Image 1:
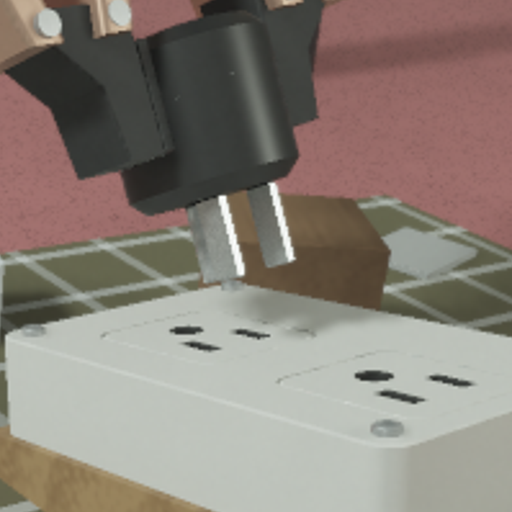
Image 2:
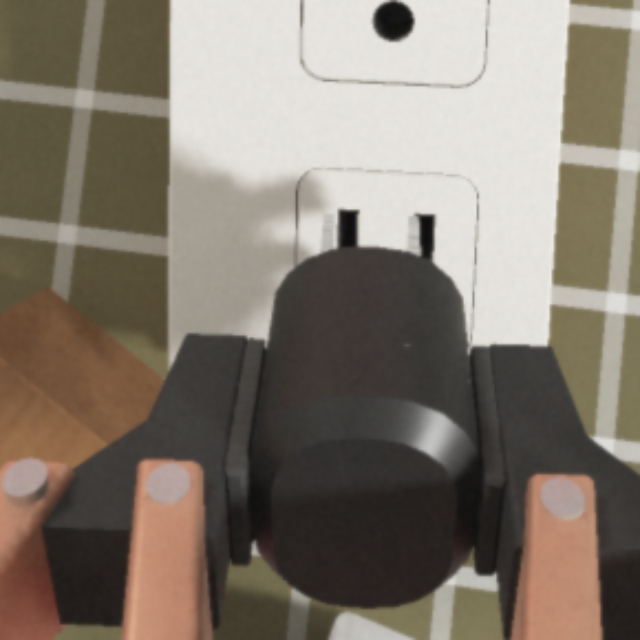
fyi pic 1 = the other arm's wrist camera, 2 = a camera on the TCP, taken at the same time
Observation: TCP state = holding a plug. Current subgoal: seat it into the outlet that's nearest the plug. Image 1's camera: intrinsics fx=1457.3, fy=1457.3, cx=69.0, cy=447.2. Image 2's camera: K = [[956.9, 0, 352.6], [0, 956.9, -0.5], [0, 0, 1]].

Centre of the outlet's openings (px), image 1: [207, 335]
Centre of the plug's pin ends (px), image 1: [237, 276]
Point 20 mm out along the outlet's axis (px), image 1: [205, 231]
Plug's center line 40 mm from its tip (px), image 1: [182, 63]
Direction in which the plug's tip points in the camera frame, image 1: [0.27, 0.96, 0.11]
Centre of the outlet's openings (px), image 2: [384, 264]
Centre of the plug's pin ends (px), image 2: [370, 256]
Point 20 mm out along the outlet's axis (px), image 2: [377, 321]
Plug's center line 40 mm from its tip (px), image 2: [364, 487]
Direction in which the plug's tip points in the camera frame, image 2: [0.03, -0.43, 0.90]
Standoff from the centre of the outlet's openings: 12.1 mm
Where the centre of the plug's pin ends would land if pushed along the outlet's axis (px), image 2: [374, 227]
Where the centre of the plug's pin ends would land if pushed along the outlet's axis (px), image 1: [238, 339]
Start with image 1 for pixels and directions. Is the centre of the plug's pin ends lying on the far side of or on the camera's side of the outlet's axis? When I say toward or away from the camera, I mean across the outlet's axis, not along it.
Camera's side
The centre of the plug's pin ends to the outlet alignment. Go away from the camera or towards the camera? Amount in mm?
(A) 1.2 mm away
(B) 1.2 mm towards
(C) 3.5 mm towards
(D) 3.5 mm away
D
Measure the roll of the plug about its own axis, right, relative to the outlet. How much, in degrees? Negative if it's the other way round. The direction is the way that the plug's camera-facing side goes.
0
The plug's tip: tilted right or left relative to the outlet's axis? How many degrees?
Right, 14 degrees
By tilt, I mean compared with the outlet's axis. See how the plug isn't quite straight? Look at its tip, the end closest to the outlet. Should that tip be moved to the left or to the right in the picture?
Left
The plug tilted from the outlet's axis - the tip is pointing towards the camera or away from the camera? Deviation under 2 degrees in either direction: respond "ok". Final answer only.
Towards
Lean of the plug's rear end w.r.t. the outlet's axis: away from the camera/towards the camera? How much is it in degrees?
Away, 10 degrees
